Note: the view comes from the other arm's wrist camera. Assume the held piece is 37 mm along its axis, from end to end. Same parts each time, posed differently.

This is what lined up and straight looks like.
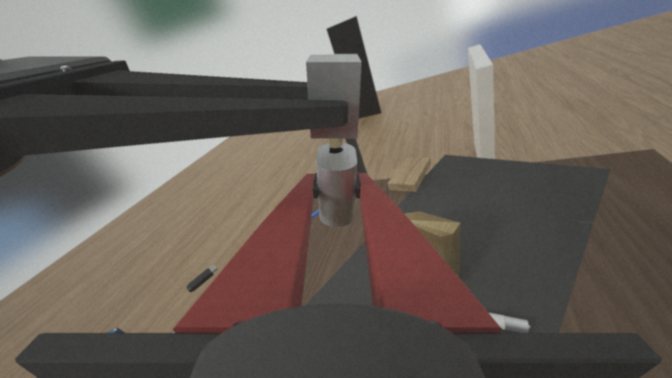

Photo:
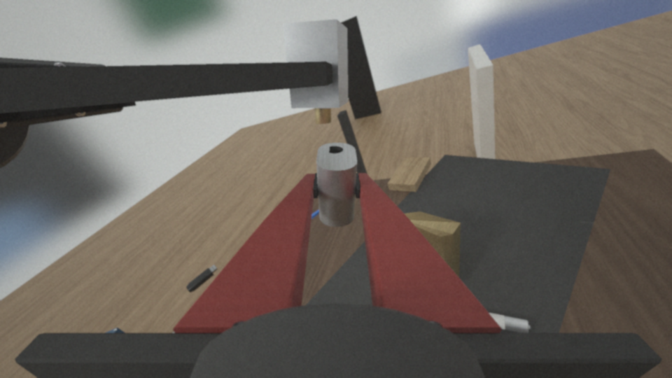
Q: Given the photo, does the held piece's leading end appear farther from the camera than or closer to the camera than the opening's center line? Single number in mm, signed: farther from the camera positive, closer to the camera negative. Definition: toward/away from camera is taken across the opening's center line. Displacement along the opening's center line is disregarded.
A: -0.3
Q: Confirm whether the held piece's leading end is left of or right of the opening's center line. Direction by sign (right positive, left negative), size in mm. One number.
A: -5.2
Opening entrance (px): [334, 149]
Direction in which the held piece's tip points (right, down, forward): [0.03, 0.91, 0.41]

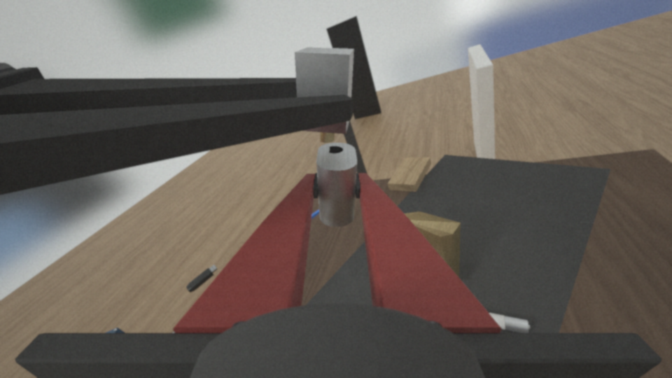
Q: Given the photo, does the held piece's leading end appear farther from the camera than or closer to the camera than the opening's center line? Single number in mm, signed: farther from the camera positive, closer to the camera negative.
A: 0.2
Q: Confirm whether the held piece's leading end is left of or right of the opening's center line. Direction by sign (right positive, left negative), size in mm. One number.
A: -3.8
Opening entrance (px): [334, 149]
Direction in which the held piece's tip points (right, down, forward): [-0.02, 0.83, 0.55]
